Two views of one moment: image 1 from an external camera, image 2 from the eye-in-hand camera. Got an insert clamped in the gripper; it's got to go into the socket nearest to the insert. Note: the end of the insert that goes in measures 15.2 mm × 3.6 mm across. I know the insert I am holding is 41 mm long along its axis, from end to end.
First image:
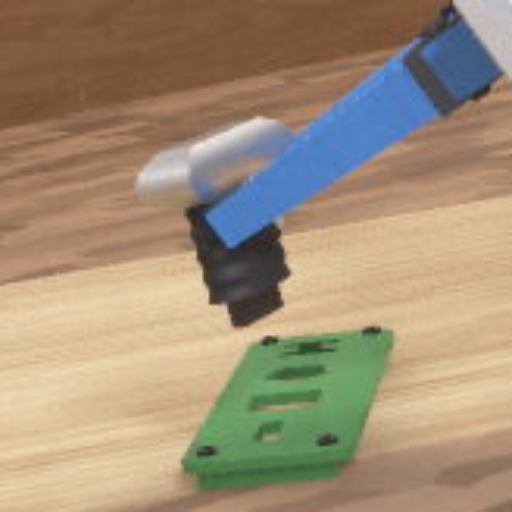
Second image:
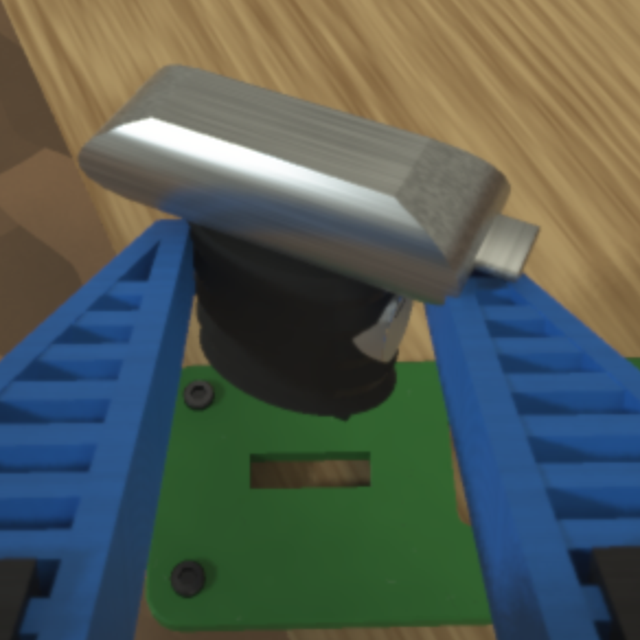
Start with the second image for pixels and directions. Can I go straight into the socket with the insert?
Not yet. Tilt the insert's tail end 8.3° towards the camera, pivoting on its tip. Roll it 26.8° counterclockwise, as seen from its tail end. Move the insert 1.6 mm right and 1.1 mm away from the camera. Then push it straight in.
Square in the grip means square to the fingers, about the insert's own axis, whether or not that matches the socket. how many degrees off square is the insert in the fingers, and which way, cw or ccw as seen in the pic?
26.8° cw
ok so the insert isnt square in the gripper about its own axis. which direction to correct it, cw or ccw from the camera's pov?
ccw
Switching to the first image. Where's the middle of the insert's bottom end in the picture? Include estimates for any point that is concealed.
(258, 317)
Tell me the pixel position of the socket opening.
(268, 430)
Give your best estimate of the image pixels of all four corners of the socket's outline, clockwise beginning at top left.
(261, 422), (284, 420), (276, 439), (252, 441)
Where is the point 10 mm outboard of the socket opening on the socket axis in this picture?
(263, 385)
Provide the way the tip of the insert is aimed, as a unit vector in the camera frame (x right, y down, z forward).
[0.26, 0.96, 0.10]
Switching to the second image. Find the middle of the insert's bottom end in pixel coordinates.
(297, 389)
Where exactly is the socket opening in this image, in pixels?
(310, 469)
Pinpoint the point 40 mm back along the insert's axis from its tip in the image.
(290, 135)
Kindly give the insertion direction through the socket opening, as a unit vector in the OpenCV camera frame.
[-0.01, 0.66, 0.75]
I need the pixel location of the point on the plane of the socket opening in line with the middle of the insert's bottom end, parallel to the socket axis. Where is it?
(299, 477)
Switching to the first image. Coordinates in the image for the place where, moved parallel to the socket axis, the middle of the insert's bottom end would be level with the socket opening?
(272, 432)
